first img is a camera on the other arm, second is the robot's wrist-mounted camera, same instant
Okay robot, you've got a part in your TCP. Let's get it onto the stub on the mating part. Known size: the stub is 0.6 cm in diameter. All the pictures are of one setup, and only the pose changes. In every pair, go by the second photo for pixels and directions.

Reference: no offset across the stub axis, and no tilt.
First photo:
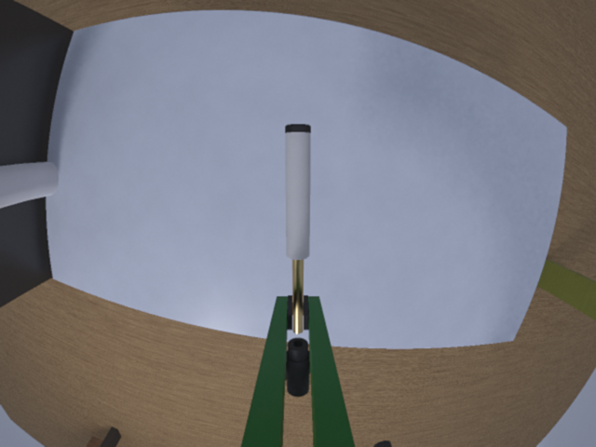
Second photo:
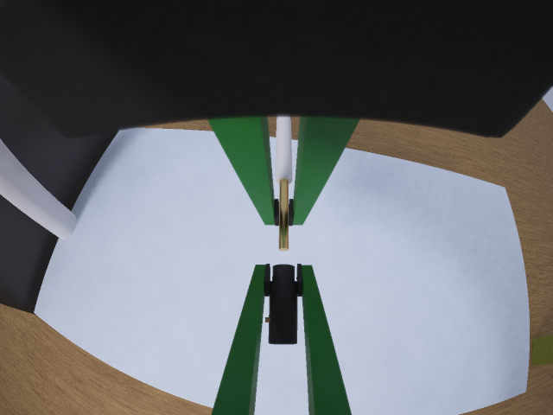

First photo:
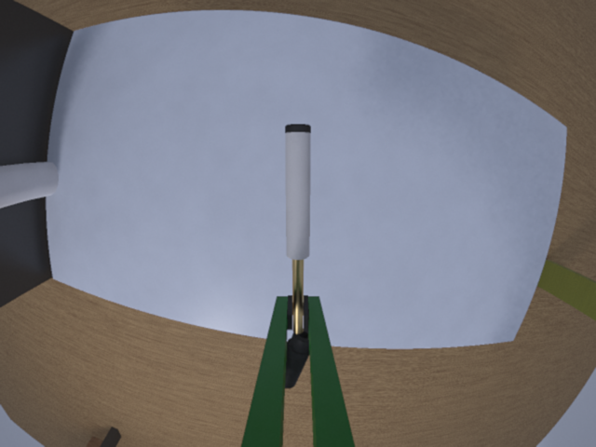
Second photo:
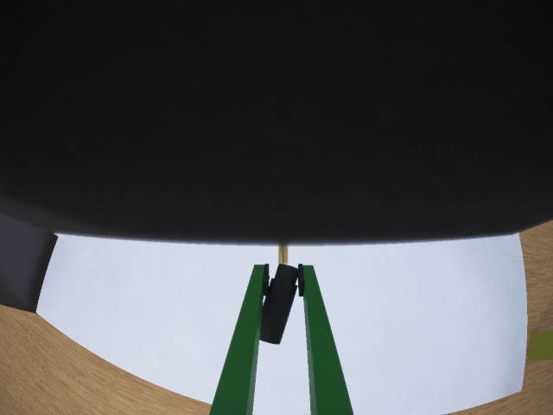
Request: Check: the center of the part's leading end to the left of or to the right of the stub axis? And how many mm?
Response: Right, 3.5 mm

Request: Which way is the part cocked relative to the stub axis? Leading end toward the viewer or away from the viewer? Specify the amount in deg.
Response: Toward, 1°

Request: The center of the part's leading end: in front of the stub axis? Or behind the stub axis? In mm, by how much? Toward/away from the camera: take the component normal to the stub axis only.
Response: In front, 1.2 mm

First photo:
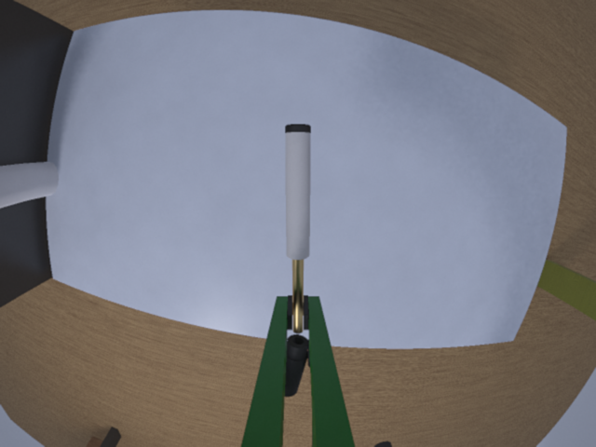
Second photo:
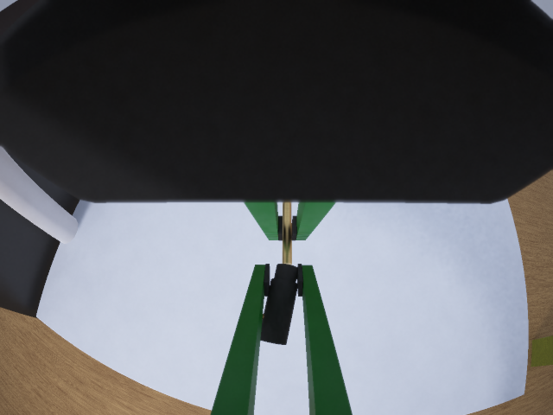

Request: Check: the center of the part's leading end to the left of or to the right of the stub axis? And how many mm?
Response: Right, 0.3 mm

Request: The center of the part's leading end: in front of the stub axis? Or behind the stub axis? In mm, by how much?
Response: In front, 6.1 mm
